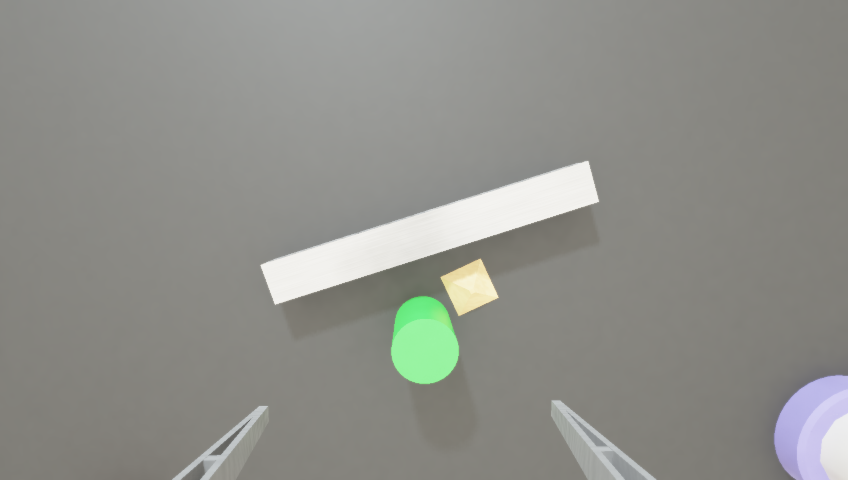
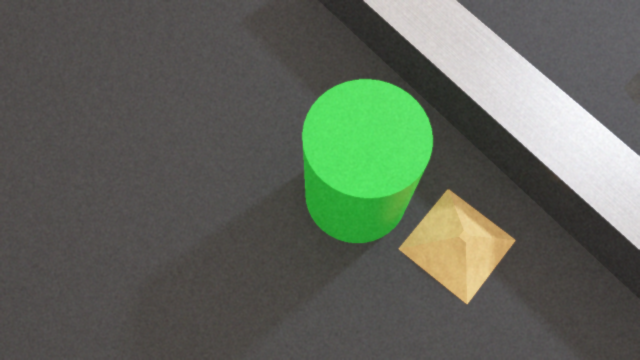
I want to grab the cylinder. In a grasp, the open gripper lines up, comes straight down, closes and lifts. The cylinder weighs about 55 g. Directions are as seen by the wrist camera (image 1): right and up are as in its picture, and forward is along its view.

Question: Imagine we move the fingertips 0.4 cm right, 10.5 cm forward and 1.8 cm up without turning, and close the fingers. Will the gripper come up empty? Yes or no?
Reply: Yes
